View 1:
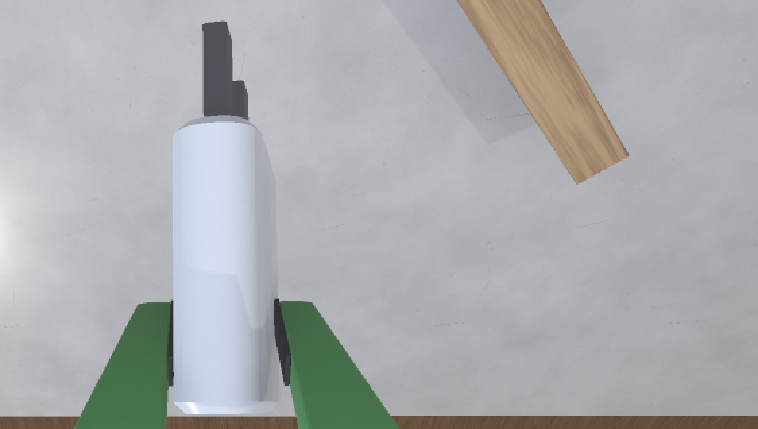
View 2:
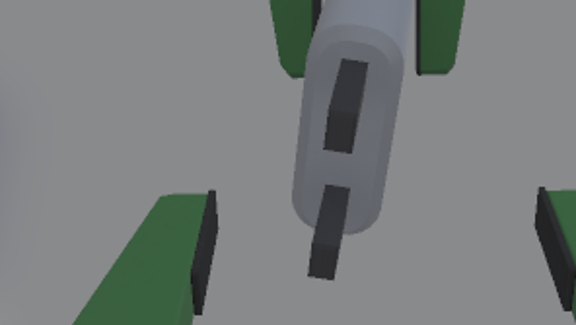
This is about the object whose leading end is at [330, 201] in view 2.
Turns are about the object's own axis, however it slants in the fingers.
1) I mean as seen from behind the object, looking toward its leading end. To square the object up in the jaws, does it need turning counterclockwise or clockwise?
clockwise
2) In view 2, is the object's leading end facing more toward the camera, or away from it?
toward
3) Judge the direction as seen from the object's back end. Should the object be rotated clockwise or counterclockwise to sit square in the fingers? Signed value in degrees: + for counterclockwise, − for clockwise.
-11
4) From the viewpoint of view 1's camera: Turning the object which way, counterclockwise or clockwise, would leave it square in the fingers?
clockwise
